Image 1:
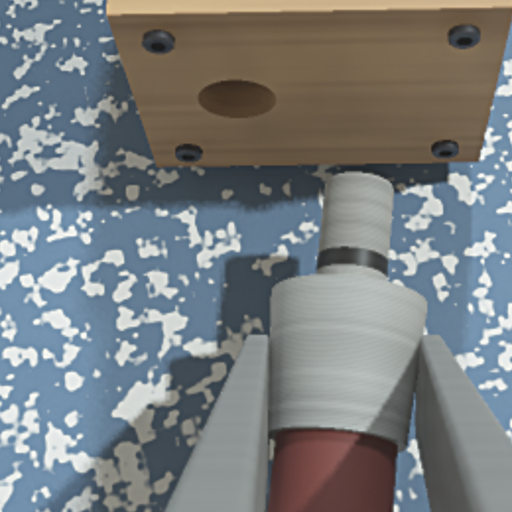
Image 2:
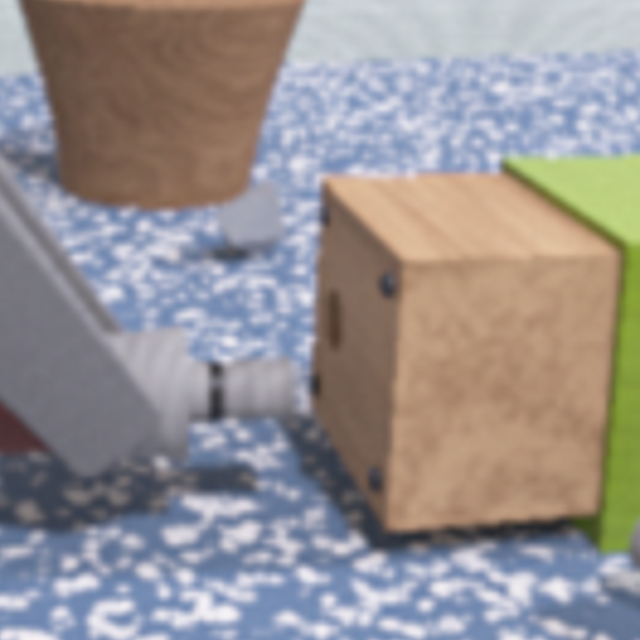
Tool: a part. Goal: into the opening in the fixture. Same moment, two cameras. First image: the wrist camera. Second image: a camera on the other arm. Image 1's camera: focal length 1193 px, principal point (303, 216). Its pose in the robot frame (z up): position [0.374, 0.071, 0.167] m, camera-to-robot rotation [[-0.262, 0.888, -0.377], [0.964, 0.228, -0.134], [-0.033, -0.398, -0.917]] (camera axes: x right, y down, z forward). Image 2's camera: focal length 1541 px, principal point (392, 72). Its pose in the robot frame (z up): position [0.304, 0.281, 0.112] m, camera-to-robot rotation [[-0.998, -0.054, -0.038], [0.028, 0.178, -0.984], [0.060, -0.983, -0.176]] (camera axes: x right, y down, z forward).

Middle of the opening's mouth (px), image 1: (237, 99)
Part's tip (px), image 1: (359, 185)
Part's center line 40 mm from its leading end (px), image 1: (332, 485)
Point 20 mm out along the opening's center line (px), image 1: (233, 236)
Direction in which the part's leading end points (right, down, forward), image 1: [0.10, -0.93, 0.36]
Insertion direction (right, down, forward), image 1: [0.00, -0.92, 0.40]
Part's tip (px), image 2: (291, 387)
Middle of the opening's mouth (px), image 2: (334, 320)
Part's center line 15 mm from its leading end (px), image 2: (193, 392)
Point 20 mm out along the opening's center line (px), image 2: (214, 325)
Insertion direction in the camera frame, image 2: [0.96, 0.01, 0.29]
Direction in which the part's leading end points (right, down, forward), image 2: [0.98, -0.01, 0.19]
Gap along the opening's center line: 10.9 mm
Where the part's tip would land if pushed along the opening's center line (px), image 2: (359, 383)
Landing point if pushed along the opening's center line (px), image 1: (358, 114)

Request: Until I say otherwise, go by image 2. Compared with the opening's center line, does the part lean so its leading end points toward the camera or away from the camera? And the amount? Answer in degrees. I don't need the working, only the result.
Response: Toward, 6°

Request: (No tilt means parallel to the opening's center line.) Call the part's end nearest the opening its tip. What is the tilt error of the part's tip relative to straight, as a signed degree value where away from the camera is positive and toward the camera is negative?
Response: -6°

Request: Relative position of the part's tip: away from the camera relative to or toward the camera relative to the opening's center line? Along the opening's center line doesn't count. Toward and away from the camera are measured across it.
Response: Toward

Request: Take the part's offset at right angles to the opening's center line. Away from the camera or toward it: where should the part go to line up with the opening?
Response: Away from it

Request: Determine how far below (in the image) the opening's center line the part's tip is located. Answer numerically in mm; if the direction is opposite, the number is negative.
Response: +10.3

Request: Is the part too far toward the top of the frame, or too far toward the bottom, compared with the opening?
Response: Too far toward the bottom

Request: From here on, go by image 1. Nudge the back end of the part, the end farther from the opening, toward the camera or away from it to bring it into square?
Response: Toward the camera

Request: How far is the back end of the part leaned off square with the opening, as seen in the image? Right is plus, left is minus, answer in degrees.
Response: -6°

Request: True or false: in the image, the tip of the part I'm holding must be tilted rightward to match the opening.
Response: False
